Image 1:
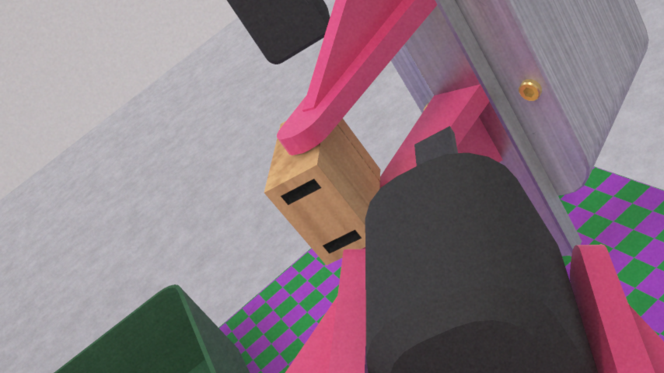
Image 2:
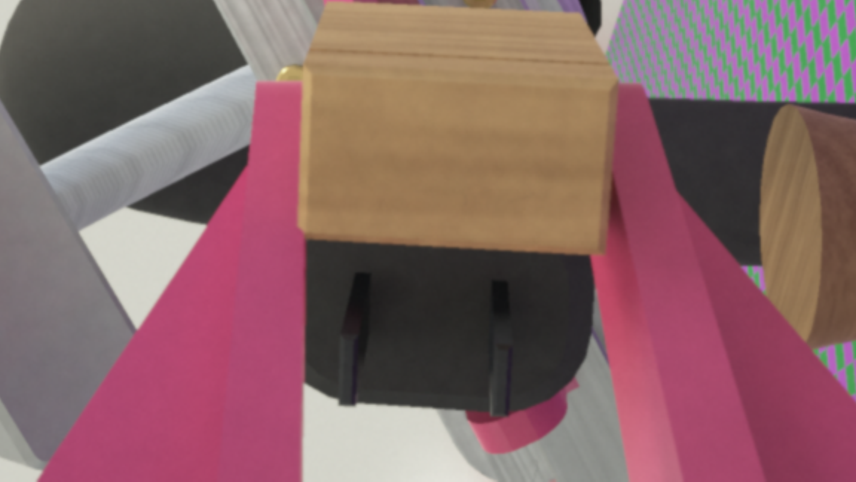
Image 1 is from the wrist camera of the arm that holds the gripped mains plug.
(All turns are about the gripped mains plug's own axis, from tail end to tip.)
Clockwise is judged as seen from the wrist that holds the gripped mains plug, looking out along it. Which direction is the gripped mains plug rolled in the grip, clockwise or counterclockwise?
counterclockwise
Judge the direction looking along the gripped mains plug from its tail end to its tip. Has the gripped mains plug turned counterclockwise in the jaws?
yes
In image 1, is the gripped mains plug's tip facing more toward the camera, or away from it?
away
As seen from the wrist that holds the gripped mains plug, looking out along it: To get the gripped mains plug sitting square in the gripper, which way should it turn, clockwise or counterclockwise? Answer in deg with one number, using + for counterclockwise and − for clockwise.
-30
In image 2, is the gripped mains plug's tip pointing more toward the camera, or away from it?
toward
